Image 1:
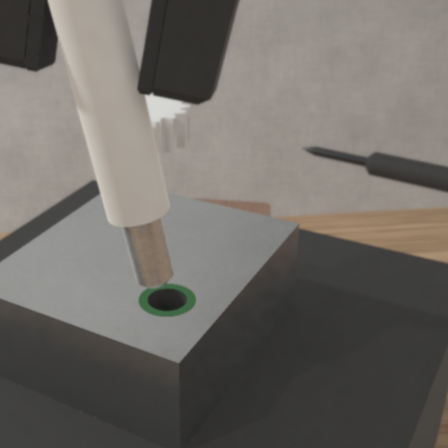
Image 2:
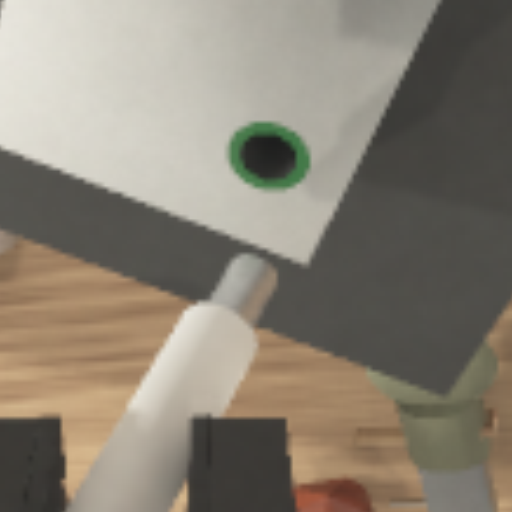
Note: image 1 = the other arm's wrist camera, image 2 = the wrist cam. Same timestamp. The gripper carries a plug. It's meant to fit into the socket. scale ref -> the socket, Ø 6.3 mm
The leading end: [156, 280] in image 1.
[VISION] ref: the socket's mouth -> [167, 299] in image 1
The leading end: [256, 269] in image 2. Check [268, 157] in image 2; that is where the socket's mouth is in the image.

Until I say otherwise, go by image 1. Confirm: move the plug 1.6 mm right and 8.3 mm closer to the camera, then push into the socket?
No. That move goes the wrong way. Swing the plug's rear end 10° right and 2° closer to the camera, pivoting on its leading end. Shift the plug 1.6 mm right and 8.3 mm farther from the camera. Then guide it straight in.
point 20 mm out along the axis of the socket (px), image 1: [164, 184]
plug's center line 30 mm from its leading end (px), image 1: [104, 73]
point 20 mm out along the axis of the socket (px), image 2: [234, 277]
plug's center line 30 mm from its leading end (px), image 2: [145, 463]
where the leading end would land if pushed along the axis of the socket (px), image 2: [270, 218]
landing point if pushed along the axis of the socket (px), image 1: [157, 332]

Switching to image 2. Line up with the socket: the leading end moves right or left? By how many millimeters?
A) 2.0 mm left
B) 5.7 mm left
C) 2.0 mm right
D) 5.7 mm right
A

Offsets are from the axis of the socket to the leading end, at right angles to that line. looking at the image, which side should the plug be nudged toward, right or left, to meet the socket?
left
